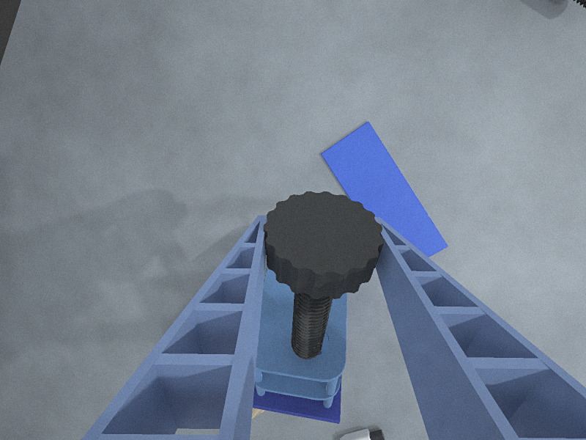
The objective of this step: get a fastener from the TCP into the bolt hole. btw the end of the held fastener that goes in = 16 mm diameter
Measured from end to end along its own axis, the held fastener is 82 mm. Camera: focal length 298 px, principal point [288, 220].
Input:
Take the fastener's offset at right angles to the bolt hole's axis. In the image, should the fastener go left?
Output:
No
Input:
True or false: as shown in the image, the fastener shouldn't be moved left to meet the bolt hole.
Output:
True
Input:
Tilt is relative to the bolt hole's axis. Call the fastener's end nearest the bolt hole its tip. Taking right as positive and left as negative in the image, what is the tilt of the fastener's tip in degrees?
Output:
-2.4°
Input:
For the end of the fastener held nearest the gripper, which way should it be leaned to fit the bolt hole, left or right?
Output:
left
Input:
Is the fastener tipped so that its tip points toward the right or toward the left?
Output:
Its tip points toward the left.
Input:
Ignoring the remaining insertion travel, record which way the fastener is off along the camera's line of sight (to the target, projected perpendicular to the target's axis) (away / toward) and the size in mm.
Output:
Toward, 5 mm
